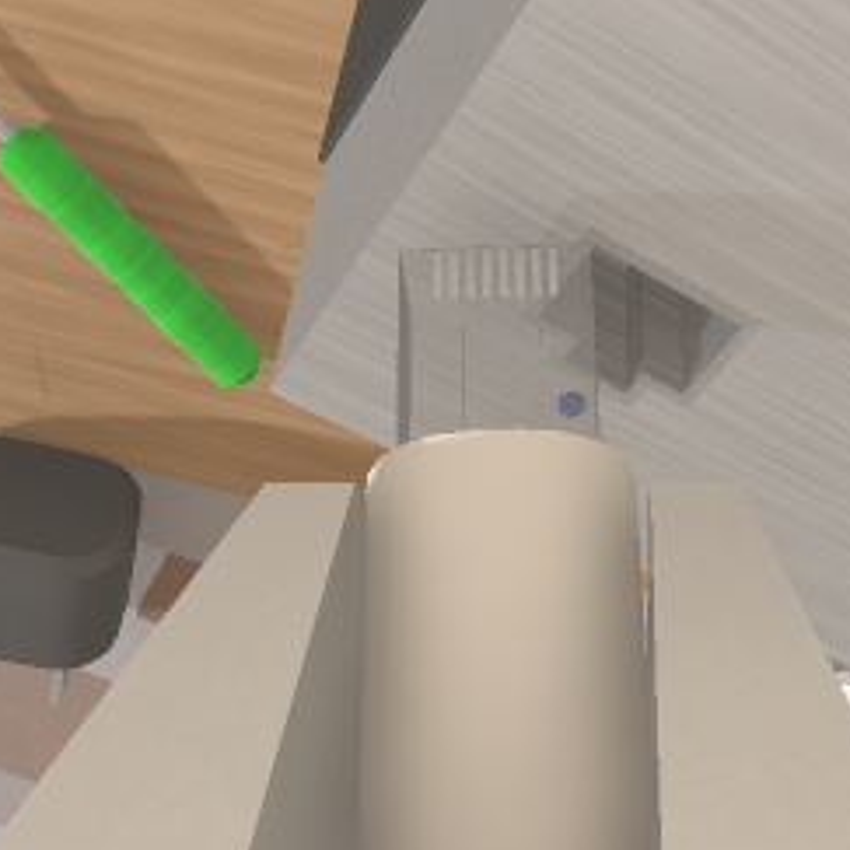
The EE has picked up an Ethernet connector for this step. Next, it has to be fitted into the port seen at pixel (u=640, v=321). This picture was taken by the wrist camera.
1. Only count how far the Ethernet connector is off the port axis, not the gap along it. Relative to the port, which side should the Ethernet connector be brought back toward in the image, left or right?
Right

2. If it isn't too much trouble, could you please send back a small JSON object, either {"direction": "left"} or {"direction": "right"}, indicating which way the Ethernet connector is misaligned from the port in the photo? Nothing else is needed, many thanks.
{"direction": "left"}

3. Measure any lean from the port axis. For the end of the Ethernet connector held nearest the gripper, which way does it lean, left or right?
right

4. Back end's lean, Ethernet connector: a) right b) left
a

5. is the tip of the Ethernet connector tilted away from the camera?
no

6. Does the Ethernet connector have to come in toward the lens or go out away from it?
out

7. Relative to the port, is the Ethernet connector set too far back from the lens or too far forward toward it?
Too far forward toward the lens, 6.0 mm.

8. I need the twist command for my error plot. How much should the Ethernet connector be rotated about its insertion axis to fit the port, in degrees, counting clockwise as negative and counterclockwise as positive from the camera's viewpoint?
-34°

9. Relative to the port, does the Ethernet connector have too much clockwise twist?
No.
